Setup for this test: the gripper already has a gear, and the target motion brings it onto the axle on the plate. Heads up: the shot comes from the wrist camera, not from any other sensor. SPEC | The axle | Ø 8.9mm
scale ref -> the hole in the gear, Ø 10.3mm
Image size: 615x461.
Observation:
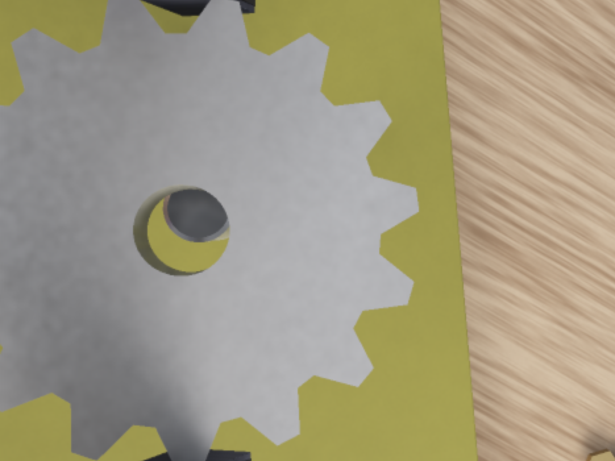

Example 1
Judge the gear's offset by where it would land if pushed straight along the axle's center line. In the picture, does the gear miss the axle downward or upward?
It misses downward in the picture.
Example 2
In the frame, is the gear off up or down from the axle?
down
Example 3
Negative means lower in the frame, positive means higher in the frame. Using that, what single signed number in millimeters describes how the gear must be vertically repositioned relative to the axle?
+2.9 mm
